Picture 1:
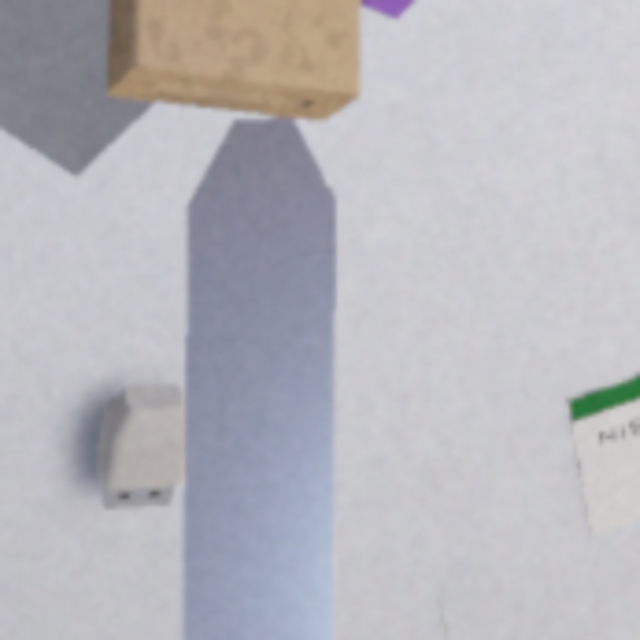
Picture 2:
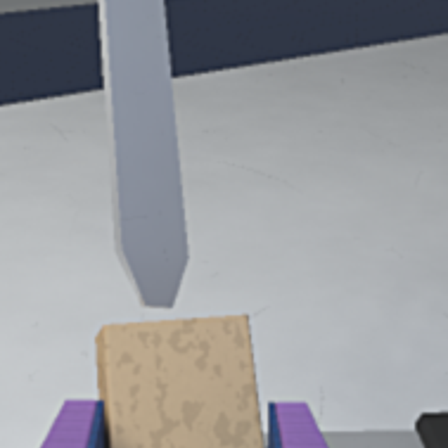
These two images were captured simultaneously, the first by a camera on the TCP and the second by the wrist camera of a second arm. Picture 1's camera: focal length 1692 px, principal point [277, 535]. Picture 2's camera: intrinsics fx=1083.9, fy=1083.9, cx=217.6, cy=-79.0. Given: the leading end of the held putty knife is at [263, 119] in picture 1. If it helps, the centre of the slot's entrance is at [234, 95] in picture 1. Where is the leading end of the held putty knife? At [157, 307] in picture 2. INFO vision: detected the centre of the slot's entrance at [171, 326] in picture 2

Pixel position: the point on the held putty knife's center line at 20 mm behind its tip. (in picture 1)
[261, 330]

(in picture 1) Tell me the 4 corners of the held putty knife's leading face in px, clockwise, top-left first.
[233, 119], [292, 117], [294, 119], [235, 122]

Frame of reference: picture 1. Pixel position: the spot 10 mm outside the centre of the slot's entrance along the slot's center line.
[232, 200]

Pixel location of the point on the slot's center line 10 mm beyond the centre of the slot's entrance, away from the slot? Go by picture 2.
[165, 261]

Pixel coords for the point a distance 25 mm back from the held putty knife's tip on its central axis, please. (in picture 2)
[144, 151]

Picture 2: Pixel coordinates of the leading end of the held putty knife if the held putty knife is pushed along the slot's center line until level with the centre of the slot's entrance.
[158, 324]

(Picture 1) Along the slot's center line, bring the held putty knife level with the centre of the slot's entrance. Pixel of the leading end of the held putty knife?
[264, 92]

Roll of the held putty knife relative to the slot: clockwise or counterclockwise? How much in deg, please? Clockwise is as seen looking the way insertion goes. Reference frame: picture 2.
32 degrees counterclockwise

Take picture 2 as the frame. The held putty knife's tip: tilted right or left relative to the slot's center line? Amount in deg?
0 degrees

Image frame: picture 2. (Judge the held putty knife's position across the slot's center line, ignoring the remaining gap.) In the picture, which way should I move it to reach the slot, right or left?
right

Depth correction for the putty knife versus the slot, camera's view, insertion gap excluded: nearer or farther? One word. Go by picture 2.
farther

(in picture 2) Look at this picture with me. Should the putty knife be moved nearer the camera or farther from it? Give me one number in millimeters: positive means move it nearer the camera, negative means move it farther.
-2.4 mm

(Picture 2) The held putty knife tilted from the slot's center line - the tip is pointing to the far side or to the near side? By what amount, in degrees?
0 degrees
